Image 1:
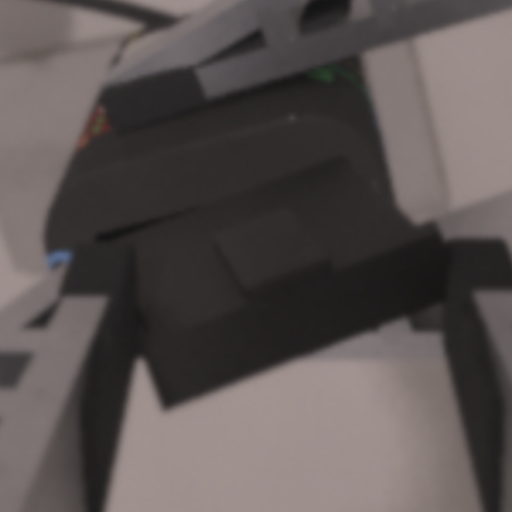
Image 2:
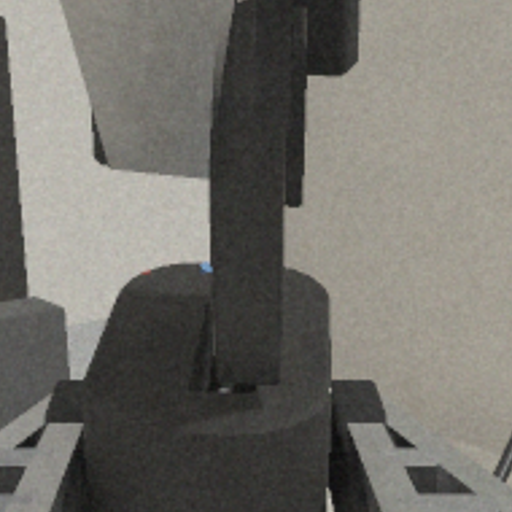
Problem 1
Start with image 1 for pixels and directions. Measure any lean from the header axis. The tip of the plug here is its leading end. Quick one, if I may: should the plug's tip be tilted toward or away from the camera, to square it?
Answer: Toward
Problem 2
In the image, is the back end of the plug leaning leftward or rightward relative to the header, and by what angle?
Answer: Rightward, 13°
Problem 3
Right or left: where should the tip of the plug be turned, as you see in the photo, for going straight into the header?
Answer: right
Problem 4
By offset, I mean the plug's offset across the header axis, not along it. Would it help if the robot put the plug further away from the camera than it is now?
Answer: Yes
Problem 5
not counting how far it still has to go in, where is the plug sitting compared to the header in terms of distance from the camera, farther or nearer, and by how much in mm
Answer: nearer, 3 mm
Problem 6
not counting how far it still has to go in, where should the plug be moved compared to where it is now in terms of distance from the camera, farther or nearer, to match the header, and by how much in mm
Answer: farther, 3 mm
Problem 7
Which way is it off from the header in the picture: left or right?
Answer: Right
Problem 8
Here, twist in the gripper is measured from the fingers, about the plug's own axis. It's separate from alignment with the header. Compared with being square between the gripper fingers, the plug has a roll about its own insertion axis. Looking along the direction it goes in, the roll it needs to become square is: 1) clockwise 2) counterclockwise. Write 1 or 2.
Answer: 1
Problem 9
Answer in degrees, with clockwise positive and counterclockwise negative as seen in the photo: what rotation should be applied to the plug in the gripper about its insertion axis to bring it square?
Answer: +17°
